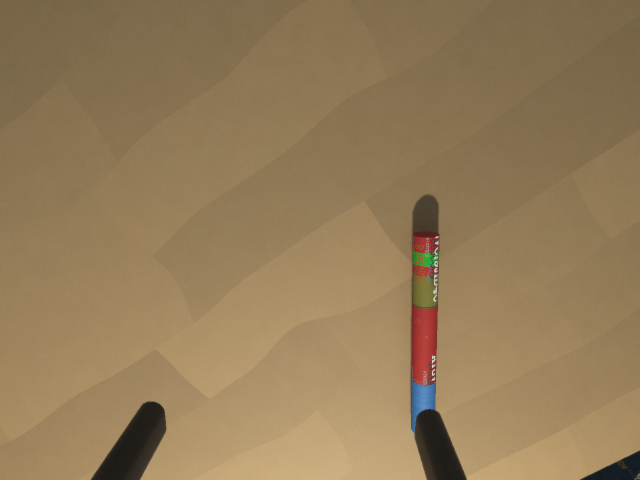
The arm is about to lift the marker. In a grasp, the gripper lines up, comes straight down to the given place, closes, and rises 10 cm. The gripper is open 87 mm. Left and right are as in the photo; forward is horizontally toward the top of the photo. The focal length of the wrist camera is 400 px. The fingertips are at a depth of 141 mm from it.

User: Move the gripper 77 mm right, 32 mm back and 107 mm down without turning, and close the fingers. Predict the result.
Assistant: The fingers miss it, and close on air.

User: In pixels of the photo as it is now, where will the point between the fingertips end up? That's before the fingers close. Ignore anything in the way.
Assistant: [428, 348]
